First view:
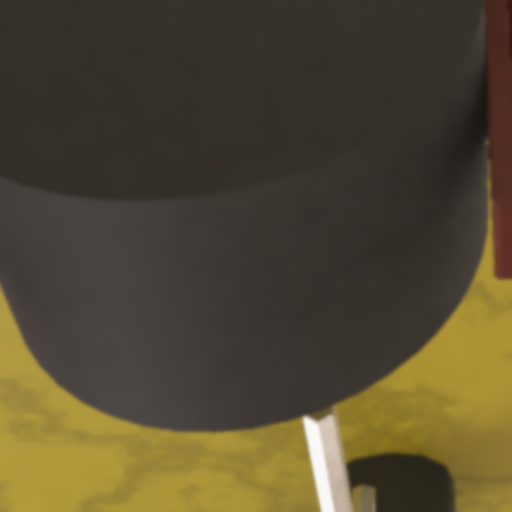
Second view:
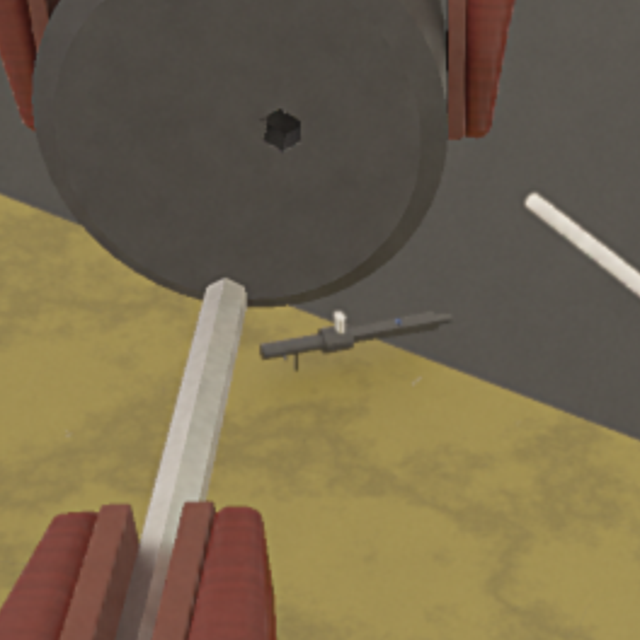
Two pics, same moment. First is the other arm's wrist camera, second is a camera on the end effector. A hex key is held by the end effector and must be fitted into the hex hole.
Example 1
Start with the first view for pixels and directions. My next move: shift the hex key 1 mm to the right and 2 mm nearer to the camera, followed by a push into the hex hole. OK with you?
Yes. It's already straight, so go ahead.
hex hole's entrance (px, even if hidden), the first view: (306, 244)
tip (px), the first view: (319, 408)
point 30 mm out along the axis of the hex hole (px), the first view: (341, 452)
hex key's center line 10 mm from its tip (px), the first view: (329, 465)
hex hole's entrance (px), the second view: (281, 131)
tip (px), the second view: (227, 295)
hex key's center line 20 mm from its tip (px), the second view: (189, 454)
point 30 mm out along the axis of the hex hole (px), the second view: (244, 301)
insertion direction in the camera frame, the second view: [-0.02, -0.60, 0.80]
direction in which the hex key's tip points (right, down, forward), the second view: [-0.02, -0.60, 0.80]
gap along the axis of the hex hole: 26 mm
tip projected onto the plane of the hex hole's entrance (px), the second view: (261, 151)
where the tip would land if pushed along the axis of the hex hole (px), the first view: (285, 226)
